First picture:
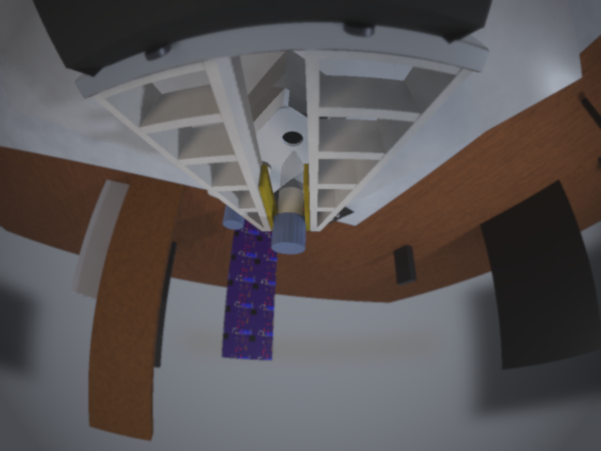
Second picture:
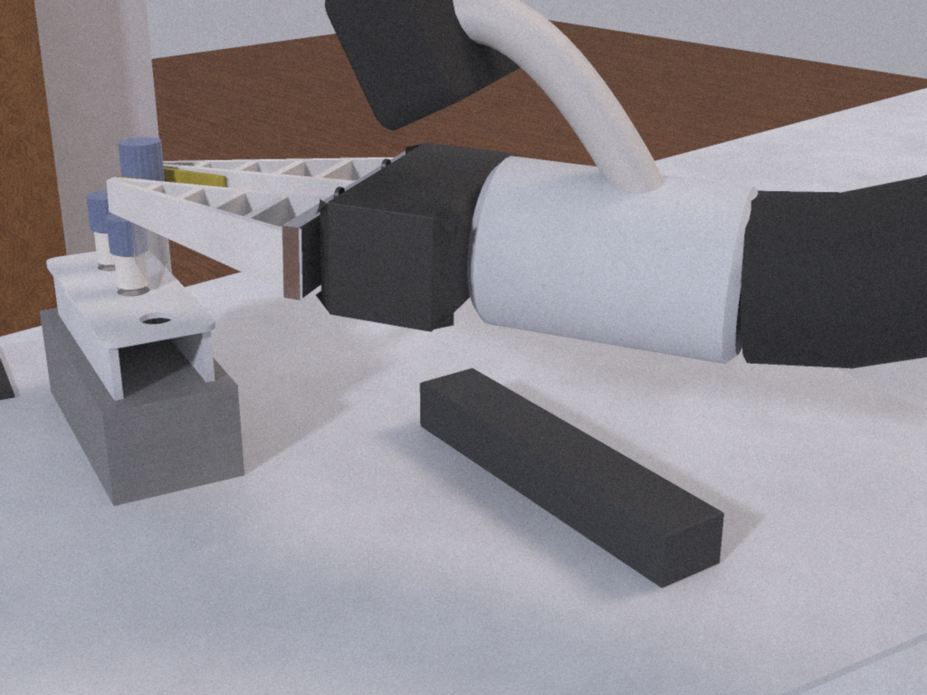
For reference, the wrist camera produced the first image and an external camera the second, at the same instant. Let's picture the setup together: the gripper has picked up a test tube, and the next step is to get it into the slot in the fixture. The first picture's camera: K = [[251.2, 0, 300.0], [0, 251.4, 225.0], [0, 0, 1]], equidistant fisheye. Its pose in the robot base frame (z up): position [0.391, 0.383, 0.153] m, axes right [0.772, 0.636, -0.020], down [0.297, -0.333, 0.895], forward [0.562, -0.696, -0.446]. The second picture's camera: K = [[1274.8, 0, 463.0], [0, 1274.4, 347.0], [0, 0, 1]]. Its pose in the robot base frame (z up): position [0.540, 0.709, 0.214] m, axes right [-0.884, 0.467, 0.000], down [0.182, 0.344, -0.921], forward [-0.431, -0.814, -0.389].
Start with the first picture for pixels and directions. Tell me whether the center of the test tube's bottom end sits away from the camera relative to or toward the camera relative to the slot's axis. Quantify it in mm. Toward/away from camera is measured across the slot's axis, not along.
toward, 1.6 mm

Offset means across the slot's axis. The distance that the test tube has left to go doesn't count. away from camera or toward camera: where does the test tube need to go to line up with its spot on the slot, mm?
away from camera, 1.6 mm
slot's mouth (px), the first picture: x=292, y=139

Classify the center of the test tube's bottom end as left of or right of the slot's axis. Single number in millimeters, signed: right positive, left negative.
1.2

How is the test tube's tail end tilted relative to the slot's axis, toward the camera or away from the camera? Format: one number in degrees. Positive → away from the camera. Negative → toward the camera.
1
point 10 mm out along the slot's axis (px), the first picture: x=291, y=152
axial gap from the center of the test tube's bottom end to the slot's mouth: 11.3 mm
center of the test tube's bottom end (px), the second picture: x=154, y=288

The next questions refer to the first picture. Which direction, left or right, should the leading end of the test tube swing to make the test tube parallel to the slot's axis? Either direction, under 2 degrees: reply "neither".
neither
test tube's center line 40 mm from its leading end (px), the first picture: x=289, y=226
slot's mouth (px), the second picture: x=156, y=318
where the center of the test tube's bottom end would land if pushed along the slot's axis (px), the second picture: x=157, y=320
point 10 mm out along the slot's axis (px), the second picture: x=153, y=290
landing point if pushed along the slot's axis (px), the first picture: x=294, y=137
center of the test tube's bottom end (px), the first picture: x=294, y=152
